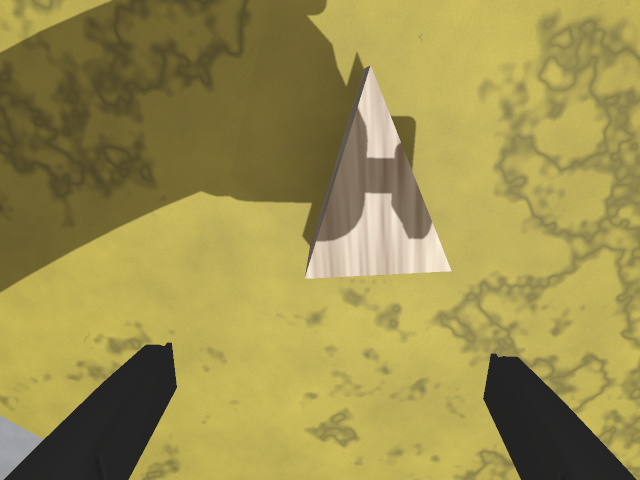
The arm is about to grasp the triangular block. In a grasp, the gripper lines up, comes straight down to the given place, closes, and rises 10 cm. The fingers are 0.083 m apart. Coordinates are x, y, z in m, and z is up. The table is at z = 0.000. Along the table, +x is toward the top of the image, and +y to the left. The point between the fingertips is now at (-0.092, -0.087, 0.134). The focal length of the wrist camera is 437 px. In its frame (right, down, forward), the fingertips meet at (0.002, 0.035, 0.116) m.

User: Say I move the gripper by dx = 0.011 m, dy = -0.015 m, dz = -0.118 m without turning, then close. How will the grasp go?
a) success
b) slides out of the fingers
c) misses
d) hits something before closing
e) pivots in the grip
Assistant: a
